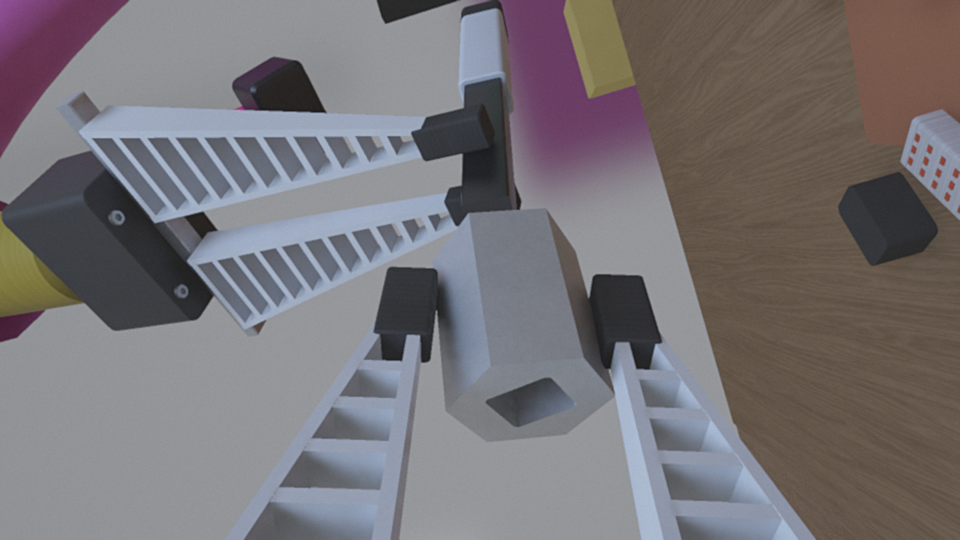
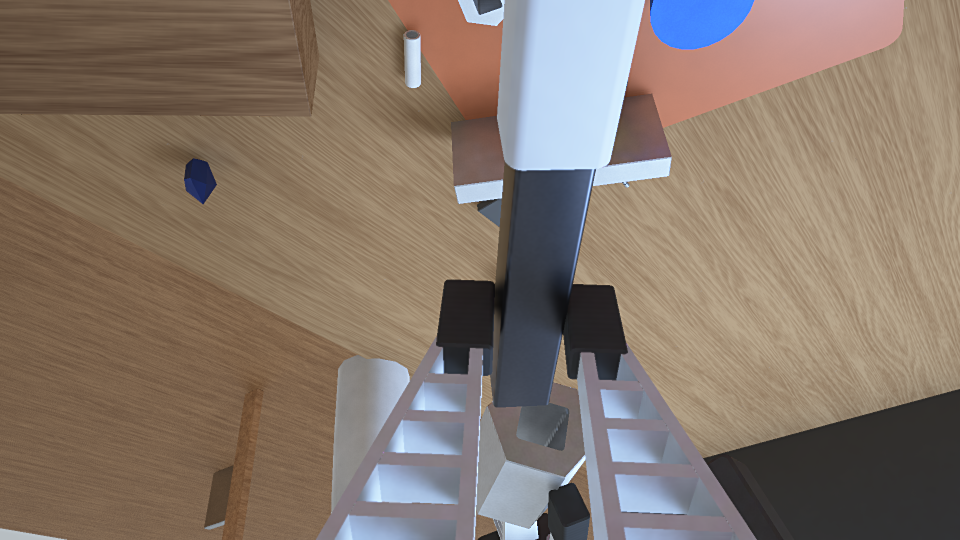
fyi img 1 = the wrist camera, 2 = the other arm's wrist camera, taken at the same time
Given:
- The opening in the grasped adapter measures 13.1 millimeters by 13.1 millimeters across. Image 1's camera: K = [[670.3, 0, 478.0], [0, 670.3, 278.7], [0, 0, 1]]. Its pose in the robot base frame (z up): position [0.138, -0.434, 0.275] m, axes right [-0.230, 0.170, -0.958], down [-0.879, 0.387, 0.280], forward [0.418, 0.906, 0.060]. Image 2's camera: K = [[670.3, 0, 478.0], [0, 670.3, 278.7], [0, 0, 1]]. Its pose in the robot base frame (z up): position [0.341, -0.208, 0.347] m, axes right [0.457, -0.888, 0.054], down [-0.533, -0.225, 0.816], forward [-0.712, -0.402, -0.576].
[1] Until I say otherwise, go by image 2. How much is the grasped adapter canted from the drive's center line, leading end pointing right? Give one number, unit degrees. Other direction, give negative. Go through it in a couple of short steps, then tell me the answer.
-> Leading end at (543, 422)
30 mm back along its center line: (516, 469)
If it were straight, that would be at (532, 476)
The difference has a component of 16.9 px left
At about 3.38 px/mm, that's 16.9 / 3.38 = 5.0 mm
Its rear end leans asin(5.0 / 30) = 10° that way, so its leading end points right
=> 10

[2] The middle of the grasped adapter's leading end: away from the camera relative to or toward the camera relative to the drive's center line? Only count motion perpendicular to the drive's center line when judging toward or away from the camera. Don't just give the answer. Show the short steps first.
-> Image 2: leading end at (543, 422), drive at (518, 382)
Image 1: leading end at (504, 255), drive at (490, 220)
Let g be the gap along the axis, d the offset away from image 2's camera, and s the offset to the right in image 2
s ≈ 7.7 mm
In image 2 it looks 9.4 mm out along the axis: 0.57 g - 0.82 d + 0.04 s = 9.4
In image 1 it looks 2.9 mm across the axis (right is positive): 0.89 d - 0.46 s = 2.9
Solving: g = 26.4 mm, d = 7.2 mm
=> away

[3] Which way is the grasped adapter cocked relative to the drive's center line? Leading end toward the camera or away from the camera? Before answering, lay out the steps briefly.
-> Leading end at (543, 422)
30 mm back along its center line: (516, 469)
If it were straight, that would be at (532, 476)
The difference has a component of 2.5 px away from the camera
At about 3.08 px/mm, that's 2.5 / 3.08 = 0.8 mm
Its rear end leans asin(0.8 / 30) = 2° that way, so its leading end points toward the camera
=> toward

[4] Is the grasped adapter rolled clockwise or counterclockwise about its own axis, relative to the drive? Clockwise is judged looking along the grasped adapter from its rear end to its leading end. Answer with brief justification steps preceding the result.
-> Across its leading end, its midline runs from (490, 407) to (596, 438)
Matched to the drive, that would run from (489, 421) to (595, 424)
So it's rolled about 16° counterclockwise
=> counterclockwise
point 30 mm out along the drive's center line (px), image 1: (492, 300)
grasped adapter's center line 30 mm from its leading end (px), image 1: (525, 371)
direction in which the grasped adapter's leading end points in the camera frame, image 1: [-0.11, -0.76, 0.64]
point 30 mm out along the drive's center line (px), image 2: (509, 448)
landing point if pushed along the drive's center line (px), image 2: (555, 363)
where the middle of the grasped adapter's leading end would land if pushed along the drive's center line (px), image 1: (500, 186)
